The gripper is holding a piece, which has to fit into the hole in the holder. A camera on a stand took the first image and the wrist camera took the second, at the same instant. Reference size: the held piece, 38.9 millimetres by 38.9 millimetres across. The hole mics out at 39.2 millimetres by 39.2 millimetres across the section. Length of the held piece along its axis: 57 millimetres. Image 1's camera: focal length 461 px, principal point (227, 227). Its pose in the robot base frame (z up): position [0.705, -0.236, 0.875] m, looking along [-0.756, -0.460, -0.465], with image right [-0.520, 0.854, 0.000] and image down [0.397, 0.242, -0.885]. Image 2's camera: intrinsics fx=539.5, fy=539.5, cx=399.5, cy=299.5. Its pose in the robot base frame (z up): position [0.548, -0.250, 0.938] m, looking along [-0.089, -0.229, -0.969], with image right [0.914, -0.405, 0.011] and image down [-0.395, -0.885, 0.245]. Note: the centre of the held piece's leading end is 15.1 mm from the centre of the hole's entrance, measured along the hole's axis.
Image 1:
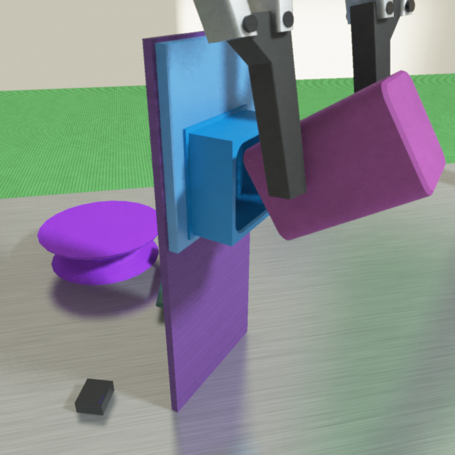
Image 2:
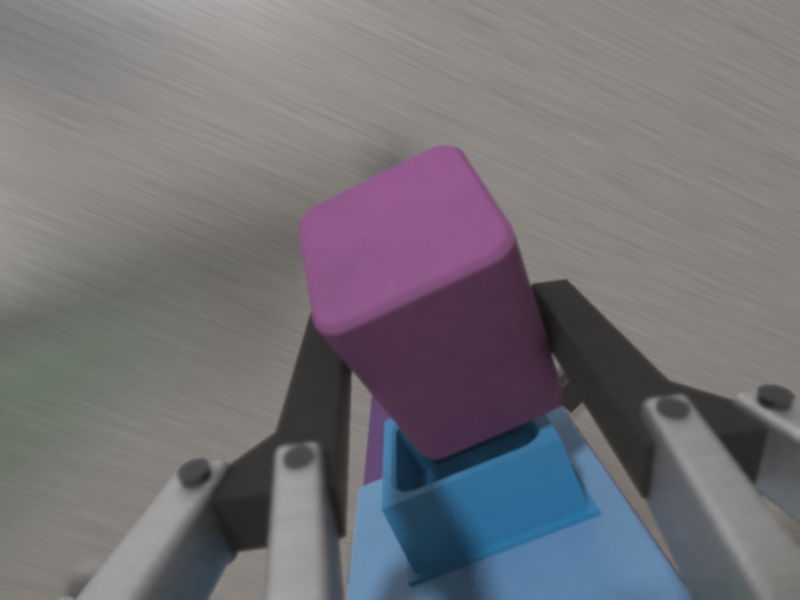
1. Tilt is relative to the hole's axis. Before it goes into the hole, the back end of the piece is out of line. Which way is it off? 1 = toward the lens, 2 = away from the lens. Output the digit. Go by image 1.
1

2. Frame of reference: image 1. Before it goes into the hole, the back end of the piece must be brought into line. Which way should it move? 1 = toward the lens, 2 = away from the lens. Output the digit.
2

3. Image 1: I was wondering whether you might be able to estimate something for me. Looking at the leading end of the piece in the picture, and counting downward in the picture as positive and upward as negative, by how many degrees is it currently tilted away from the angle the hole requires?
+30°

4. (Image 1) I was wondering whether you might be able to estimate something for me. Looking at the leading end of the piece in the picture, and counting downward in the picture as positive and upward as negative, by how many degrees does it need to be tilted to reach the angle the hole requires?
-30°

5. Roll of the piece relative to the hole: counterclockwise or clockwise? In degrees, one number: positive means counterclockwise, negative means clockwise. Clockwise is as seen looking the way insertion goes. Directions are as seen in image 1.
0

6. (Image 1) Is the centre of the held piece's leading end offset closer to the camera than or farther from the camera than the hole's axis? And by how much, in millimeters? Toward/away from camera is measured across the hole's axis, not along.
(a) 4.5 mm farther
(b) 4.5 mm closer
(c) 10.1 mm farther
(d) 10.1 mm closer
d

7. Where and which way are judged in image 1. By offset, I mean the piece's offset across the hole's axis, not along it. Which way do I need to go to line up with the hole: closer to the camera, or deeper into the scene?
Deeper into the scene.
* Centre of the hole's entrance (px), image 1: (259, 178)
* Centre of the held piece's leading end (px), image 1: (281, 184)
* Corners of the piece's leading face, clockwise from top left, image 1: (240, 156), (279, 133), (315, 207), (283, 242)
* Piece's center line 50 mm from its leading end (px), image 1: (400, 135)
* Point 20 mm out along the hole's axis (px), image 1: (301, 187)
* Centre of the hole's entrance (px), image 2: (458, 428)
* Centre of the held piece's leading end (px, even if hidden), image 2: (470, 375)
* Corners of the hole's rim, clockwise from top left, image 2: (394, 422), (508, 375), (542, 436), (394, 495)
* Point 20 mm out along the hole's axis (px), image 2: (430, 367)
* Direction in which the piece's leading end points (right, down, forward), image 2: [0.36, 0.61, 0.71]
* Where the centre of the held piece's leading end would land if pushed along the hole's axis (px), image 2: (491, 422)
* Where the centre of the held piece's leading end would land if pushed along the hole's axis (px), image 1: (249, 177)

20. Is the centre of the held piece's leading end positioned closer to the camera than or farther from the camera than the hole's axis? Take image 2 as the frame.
Closer
